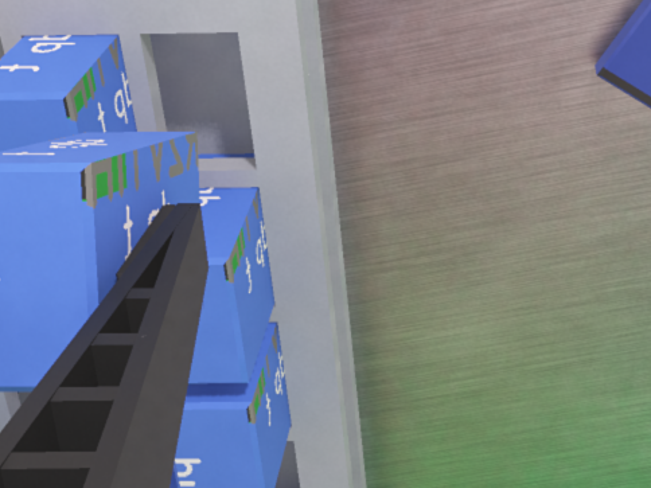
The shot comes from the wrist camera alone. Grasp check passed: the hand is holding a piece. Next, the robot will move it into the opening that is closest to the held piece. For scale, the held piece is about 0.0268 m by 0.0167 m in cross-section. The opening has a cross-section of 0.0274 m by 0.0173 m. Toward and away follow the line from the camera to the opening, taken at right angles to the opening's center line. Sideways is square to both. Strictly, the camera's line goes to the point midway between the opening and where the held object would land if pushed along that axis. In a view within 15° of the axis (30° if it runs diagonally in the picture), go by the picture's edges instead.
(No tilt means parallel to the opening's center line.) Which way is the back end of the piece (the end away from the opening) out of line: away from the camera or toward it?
Toward it
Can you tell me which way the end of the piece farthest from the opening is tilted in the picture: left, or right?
Left
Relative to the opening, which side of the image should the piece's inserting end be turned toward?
Left
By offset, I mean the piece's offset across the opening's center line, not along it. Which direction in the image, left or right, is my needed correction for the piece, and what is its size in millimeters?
Left, 2.1 mm
